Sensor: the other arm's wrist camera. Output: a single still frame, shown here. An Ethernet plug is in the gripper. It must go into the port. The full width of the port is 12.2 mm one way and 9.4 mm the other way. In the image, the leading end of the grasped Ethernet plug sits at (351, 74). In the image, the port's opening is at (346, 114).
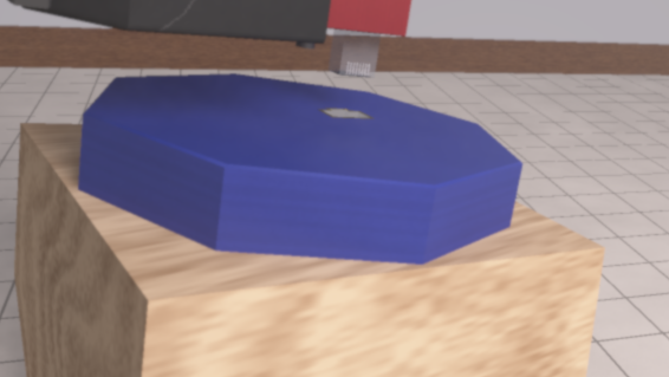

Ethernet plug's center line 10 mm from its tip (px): (356, 40)
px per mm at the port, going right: 3.4
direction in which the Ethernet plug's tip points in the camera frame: [-0.19, 0.95, 0.24]
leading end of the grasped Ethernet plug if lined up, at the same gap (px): (352, 74)
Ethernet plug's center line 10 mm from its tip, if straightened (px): (356, 40)
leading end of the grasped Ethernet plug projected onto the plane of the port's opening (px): (345, 114)
